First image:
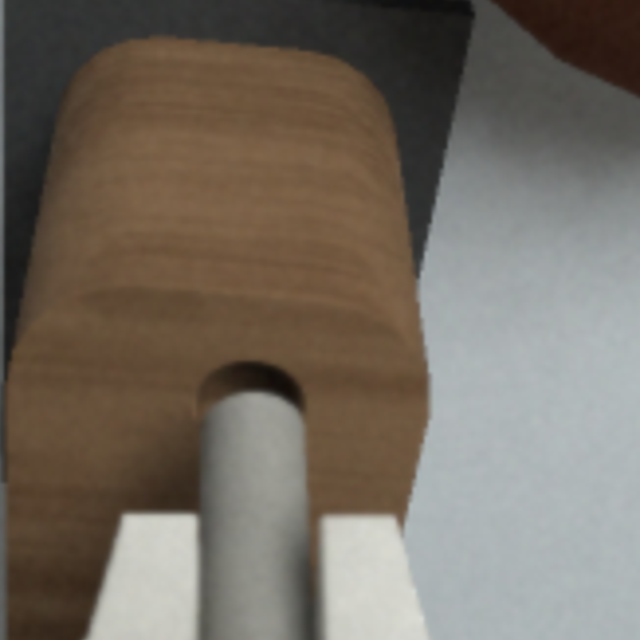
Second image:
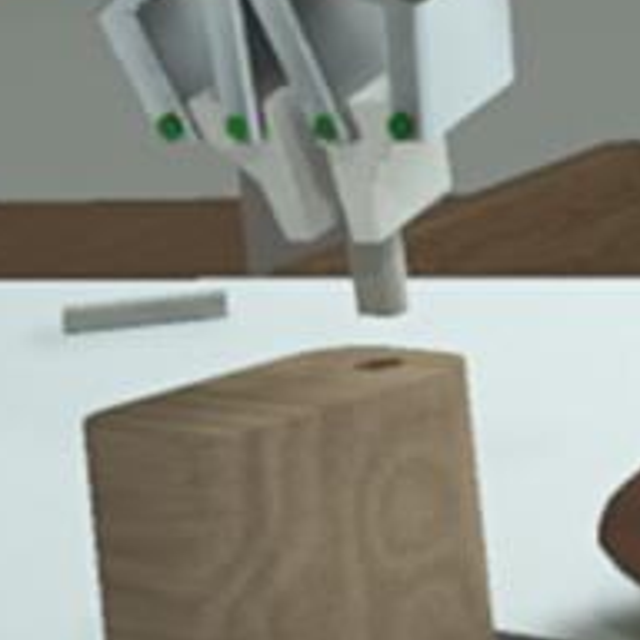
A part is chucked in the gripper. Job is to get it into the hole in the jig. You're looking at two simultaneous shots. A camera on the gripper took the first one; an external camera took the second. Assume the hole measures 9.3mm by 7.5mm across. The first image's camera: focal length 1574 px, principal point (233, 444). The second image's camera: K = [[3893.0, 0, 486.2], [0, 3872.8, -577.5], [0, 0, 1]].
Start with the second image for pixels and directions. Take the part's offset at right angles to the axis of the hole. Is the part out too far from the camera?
Yes

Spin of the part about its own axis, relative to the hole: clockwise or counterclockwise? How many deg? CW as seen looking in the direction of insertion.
6 degrees counterclockwise

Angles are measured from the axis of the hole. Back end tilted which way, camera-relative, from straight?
Toward the camera.

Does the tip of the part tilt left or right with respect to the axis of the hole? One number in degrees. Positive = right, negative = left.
2

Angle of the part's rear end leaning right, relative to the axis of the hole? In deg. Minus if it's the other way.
-2

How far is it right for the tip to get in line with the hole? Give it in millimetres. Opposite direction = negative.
-3

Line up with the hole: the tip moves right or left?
Left
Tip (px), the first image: (252, 430)
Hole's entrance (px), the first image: (248, 406)
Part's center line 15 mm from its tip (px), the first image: (255, 566)
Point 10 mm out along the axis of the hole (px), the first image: (248, 481)
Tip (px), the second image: (383, 313)
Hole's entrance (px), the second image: (372, 365)
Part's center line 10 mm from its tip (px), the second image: (374, 251)
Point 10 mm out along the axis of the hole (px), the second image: (365, 301)
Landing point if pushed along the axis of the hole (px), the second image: (388, 360)
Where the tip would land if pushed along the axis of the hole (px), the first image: (252, 374)

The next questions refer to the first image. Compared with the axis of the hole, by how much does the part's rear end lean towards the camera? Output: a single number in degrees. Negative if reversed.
-4

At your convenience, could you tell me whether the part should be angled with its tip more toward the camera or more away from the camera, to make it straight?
Away
